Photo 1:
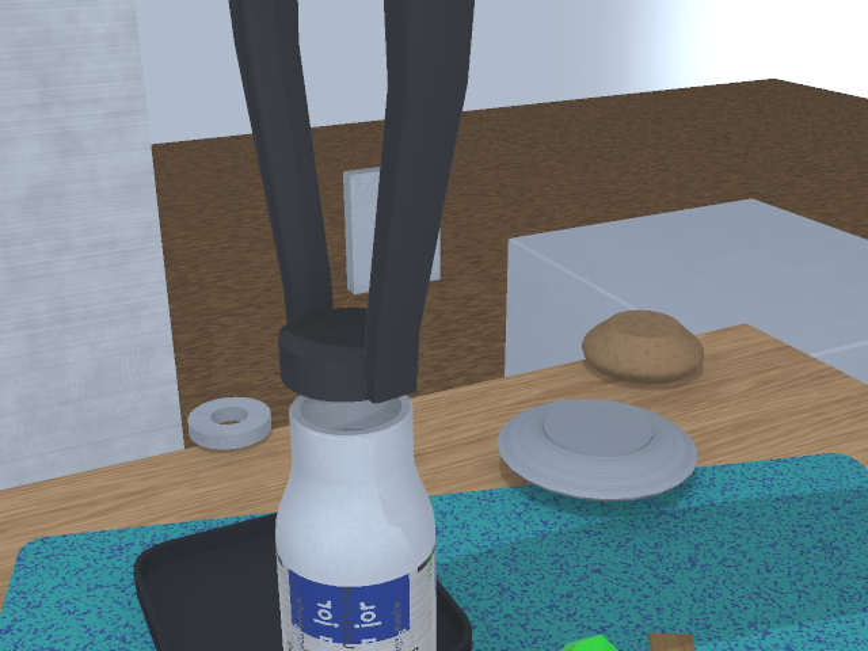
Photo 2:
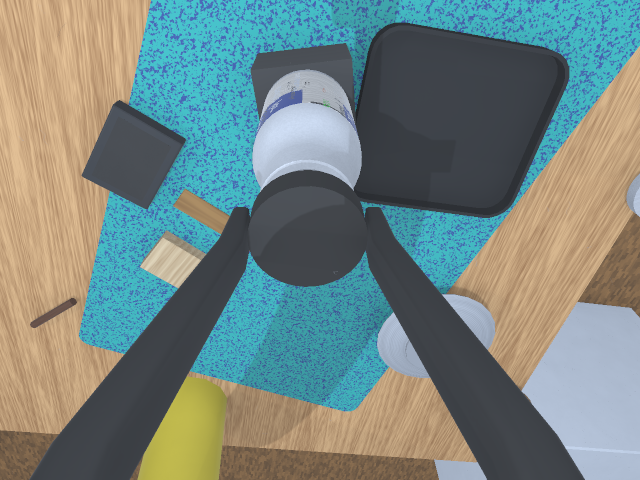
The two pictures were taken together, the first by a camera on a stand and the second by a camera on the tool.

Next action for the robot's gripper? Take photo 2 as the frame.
It's lined up and straight, so slide it straight on.
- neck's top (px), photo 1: (351, 406)
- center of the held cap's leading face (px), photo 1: (349, 371)
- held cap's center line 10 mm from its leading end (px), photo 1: (348, 338)
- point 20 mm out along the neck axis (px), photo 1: (348, 342)
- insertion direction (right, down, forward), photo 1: [0.01, 0.92, 0.39]
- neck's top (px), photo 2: (307, 205)
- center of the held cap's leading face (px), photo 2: (307, 221)
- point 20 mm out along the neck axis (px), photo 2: (307, 235)
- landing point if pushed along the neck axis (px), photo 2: (307, 205)
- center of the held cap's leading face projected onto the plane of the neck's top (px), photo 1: (351, 406)
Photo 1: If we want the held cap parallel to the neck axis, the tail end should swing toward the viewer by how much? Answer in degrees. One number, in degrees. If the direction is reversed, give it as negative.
0.4
